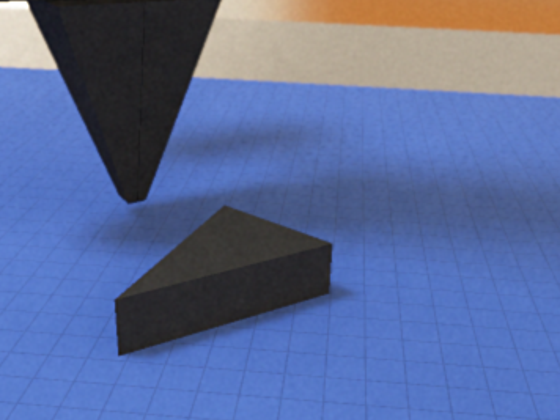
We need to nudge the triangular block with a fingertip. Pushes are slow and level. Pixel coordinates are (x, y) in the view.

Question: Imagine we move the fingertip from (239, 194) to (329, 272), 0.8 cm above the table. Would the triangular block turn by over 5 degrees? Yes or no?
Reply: Yes
